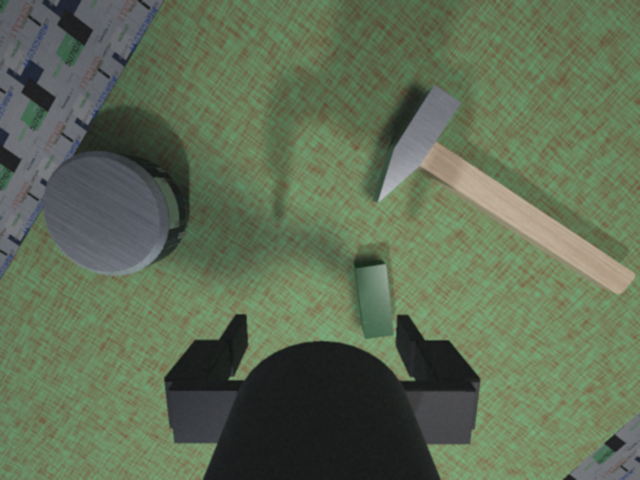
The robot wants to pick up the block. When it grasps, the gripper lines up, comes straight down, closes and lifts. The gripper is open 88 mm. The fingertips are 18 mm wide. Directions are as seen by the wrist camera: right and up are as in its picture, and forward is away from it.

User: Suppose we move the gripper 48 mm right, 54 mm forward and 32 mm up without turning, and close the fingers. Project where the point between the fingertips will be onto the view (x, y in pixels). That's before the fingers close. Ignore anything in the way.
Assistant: (382, 267)

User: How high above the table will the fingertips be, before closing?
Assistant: 8 mm

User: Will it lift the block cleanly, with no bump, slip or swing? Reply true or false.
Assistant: true

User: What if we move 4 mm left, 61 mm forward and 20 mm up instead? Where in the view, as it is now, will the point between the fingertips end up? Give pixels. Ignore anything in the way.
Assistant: (316, 281)

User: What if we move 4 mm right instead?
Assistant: (327, 330)

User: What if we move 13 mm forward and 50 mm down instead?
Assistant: (321, 401)
